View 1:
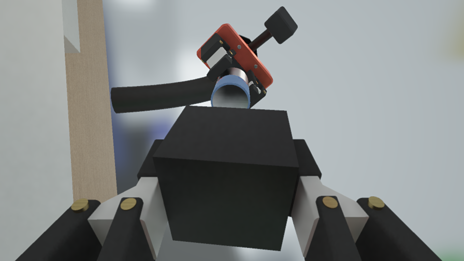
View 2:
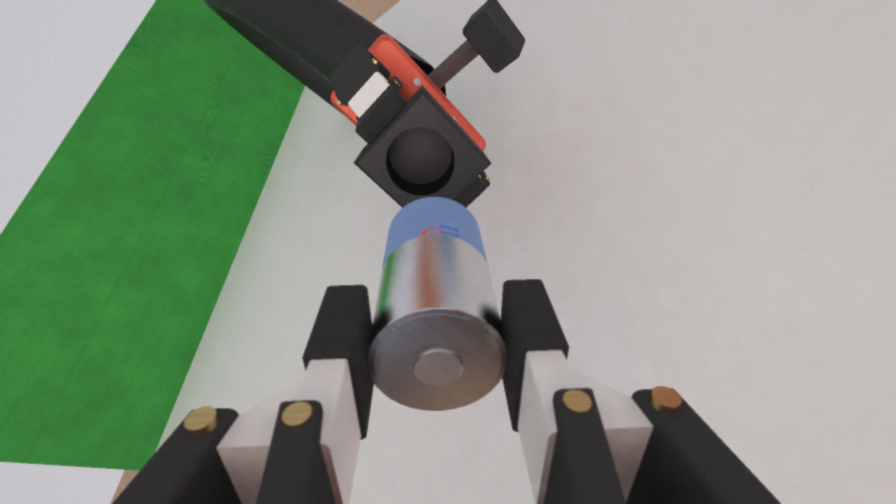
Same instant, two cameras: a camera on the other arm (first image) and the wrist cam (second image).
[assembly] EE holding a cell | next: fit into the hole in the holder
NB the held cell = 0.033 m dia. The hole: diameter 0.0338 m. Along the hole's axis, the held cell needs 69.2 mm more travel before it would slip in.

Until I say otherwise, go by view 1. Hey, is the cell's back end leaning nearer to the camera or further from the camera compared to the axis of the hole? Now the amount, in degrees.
Further, 6°
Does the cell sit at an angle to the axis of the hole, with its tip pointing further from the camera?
No
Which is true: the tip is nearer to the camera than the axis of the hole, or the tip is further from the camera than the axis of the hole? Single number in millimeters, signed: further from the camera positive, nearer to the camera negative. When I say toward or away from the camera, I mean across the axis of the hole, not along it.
7.6
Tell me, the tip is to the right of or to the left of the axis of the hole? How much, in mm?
Left, 11.1 mm
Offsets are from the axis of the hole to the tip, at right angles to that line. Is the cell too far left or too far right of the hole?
left
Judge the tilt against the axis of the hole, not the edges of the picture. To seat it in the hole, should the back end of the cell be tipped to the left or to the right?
right
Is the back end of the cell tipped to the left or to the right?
left
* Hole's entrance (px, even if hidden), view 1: [238, 147]
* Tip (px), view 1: [230, 102]
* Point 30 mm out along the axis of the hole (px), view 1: [241, 120]
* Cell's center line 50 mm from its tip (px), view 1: [232, 85]
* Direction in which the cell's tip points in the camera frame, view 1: [-0.03, 0.46, -0.89]
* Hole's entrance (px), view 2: [420, 162]
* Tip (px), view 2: [434, 239]
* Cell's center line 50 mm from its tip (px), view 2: [437, 333]
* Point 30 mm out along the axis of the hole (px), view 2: [420, 177]
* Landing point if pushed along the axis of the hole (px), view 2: [430, 187]
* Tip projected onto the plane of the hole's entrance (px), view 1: [216, 154]
